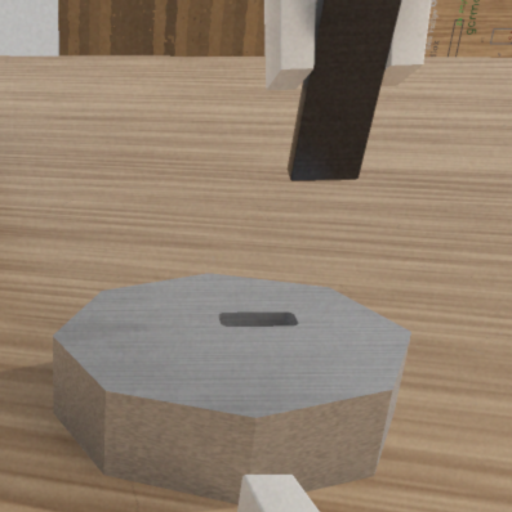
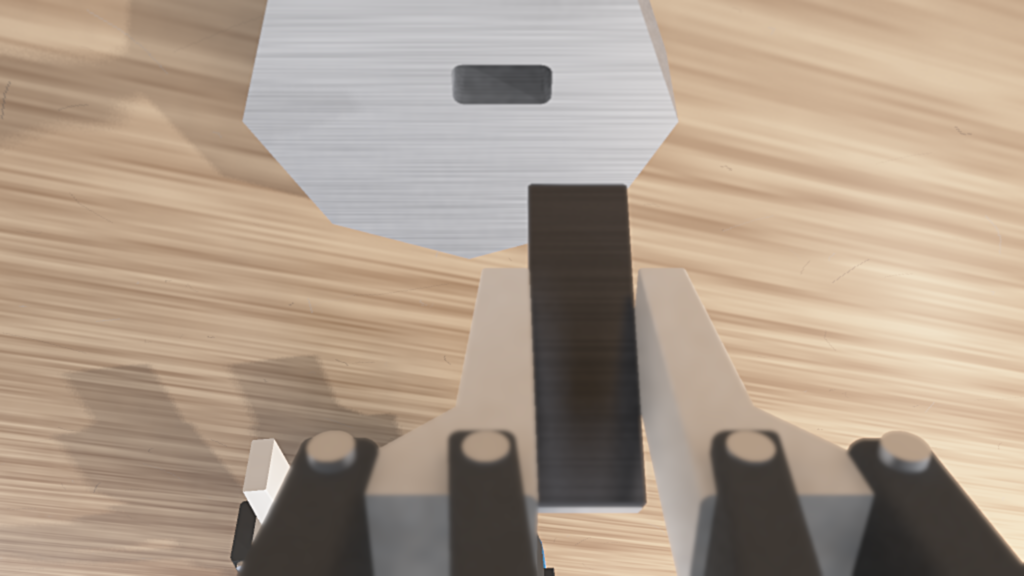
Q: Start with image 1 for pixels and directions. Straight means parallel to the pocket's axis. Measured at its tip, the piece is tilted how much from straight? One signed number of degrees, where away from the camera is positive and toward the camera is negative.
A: +14°
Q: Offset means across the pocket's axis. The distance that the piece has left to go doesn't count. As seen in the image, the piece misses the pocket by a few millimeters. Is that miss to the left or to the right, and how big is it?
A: To the right, 10.6 mm
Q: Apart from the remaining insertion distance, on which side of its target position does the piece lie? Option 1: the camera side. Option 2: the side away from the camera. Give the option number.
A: 2
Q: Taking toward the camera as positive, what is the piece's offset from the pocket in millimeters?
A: -8.6 mm
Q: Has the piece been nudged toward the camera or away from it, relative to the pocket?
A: Away from it
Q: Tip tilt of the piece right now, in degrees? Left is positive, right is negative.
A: +3°
